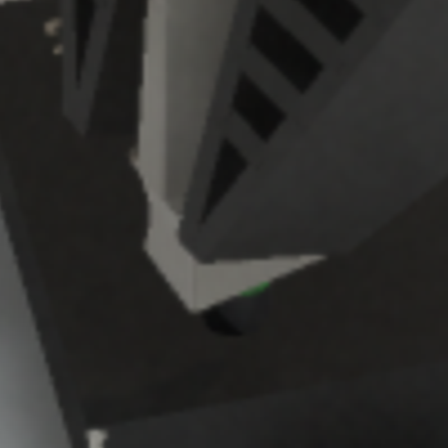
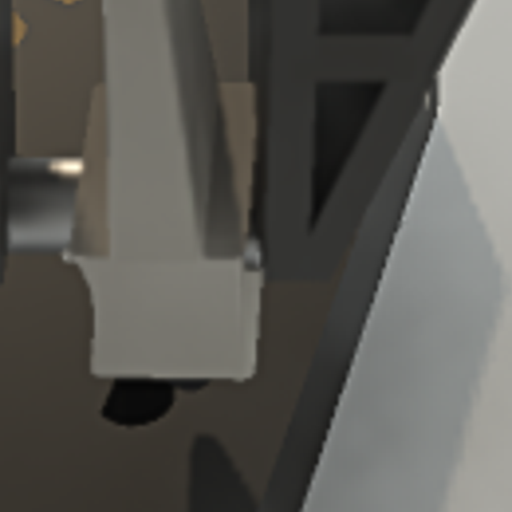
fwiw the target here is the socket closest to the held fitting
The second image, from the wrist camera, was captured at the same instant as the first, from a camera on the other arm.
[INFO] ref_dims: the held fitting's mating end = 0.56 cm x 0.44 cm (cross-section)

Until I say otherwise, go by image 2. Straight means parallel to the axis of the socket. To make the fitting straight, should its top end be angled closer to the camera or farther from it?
It should be angled farther from the camera.
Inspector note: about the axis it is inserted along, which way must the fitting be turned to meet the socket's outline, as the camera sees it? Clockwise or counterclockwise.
clockwise
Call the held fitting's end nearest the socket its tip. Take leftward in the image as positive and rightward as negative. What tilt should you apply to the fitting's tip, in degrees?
2°
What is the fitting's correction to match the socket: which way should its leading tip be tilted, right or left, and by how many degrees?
Left, 2 degrees
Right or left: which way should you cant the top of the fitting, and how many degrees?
Right, 2 degrees
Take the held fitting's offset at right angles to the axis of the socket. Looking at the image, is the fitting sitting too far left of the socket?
No
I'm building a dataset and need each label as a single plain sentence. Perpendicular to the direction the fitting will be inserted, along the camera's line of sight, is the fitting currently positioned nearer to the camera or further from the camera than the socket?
It is positioned nearer to the camera.
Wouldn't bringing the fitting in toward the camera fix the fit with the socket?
No
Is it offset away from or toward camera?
Toward
